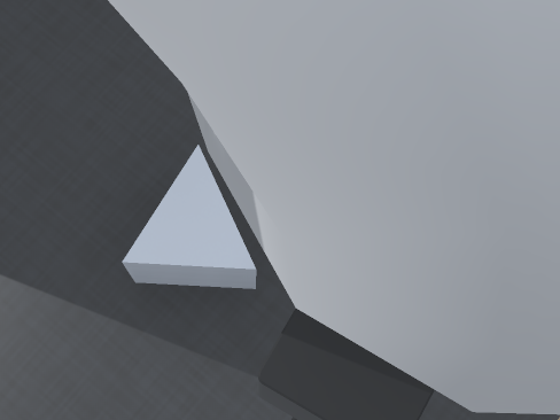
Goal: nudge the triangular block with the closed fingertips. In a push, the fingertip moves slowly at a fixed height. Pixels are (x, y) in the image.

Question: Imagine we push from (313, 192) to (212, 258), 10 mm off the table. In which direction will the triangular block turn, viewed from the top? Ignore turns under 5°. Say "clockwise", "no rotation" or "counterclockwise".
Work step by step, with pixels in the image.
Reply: In the image, it goes mostly left.
The center of mass is at (195, 236). Projected to the push's height, it's at (196, 240).
The push's line passes below the center of mass.
Pushing left, below the center of mass, turns it clockwise.
Answer: clockwise
